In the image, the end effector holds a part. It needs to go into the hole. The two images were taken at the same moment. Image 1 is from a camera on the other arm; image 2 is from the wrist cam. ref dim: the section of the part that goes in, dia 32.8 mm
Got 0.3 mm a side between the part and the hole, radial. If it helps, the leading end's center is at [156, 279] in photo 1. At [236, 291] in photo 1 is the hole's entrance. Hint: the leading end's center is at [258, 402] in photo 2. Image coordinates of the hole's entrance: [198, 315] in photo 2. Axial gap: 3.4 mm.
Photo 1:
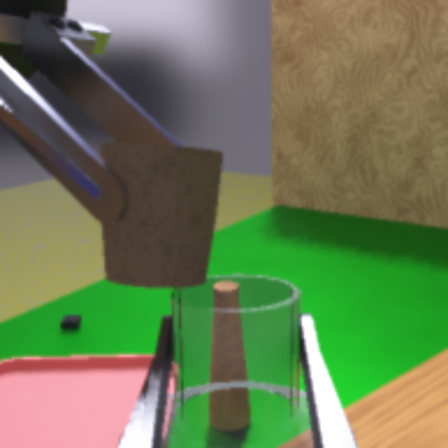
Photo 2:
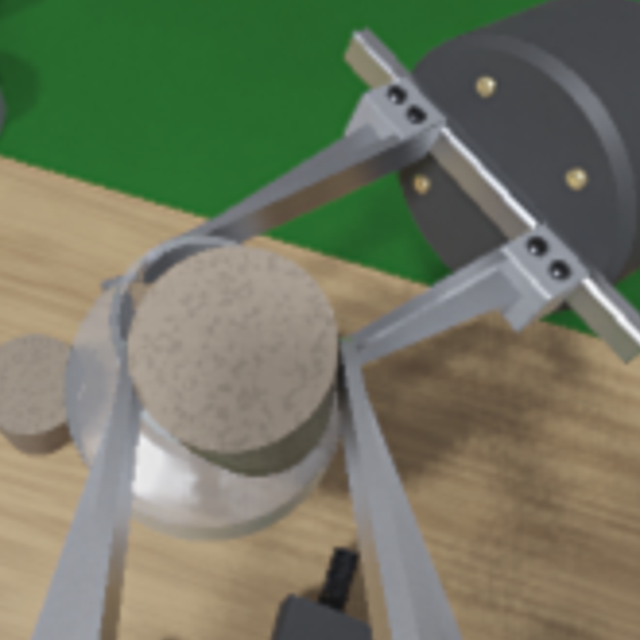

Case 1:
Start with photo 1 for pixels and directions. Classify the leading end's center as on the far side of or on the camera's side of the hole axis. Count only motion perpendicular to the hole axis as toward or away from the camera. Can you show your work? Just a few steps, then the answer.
Photo 1: leading end at [156, 279], hole at [236, 291]
Photo 2: leading end at [258, 402], hole at [198, 315]
Let g be the gap along the axis, d the offset away from photo 1's camera, and s the offset to the right in photo 1
s ≈ -23.0 mm
In photo 1 it looks 3.6 mm out along the axis: 0.96 g + 0.28 d + 0.02 s = 3.6
In photo 2 it looks 9.6 mm across the axis (right is positive): -0.85 d - 0.52 s = 9.6
Solving: g = 3.4 mm, d = 2.8 mm
So: far side
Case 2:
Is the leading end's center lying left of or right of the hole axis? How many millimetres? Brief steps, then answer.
Leading end at [156, 279], hole at [236, 291]
Gap along the axis ≈ 3.4 mm
Pushed straight in, it lands at [156, 290]
Its miss has a component of 79.3 px left
Scale that way ≈ 3.45 px/mm
Offset = 79.3 / 3.45 = 23.0 mm
So: 23.0 mm left
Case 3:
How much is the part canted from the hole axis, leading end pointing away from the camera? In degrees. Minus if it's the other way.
-6
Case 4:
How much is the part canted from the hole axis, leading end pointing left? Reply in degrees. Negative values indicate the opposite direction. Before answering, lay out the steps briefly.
Leading end at [156, 279]
30 mm back along its center line: [161, 175]
If it were straight, that would be at [152, 175]
The difference has a component of 8.0 px right
At about 3.57 px/mm, that's 8.0 / 3.57 = 2.2 mm
Its tail end leans asin(2.2 / 30) = 4° that way, so its leading end points left
So: 4
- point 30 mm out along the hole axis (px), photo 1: [235, 187]
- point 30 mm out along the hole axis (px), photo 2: [191, 258]
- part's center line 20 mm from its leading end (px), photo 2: [245, 374]
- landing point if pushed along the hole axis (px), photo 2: [258, 407]
